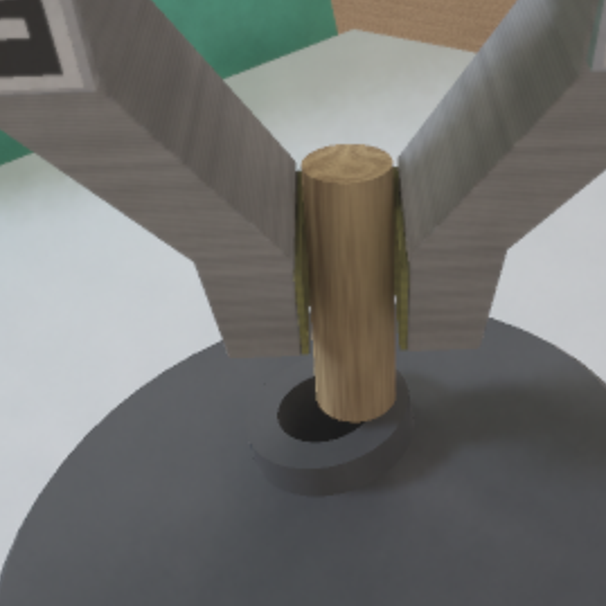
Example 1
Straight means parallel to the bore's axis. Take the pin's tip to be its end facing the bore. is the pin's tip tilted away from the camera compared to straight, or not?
yes
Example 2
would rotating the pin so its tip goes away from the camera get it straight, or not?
no
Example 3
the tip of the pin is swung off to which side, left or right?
left
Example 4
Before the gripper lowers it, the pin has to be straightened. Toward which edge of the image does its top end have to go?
Left
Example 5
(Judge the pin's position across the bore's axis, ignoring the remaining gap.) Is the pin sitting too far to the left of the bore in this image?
No
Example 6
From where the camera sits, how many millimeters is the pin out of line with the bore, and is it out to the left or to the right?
4.8 mm, to the right
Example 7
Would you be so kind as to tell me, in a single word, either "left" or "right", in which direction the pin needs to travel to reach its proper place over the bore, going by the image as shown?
left
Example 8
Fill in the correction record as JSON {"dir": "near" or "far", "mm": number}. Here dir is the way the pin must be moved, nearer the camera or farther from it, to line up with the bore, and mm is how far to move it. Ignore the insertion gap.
{"dir": "far", "mm": 1.0}
